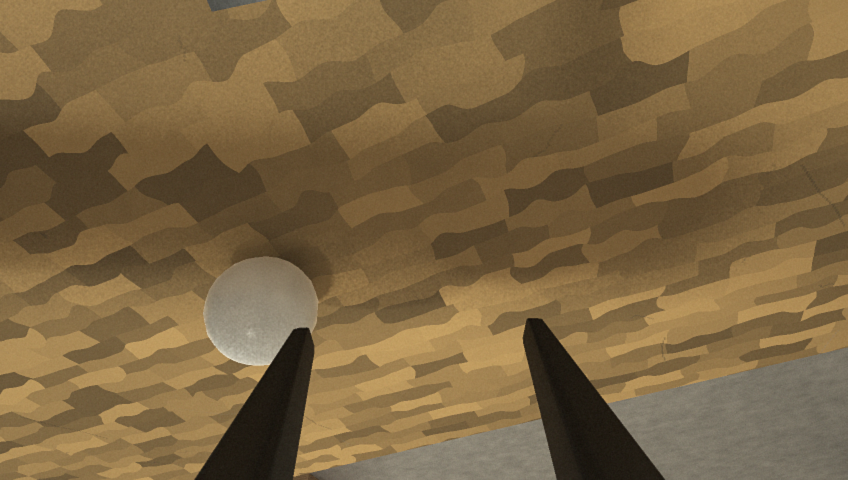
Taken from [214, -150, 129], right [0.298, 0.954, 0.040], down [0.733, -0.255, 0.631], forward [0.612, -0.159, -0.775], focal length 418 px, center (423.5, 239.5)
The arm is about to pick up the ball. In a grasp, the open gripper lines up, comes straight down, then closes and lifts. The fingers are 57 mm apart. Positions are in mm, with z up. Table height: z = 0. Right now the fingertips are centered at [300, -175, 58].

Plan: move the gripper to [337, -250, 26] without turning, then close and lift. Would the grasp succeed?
No.

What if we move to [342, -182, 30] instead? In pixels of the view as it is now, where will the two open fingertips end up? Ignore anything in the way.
[359, 346] and [507, 340]

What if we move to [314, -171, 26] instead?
[356, 284] and [521, 278]

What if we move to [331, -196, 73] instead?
[285, 458] and [480, 449]

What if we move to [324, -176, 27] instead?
[354, 308] and [512, 301]
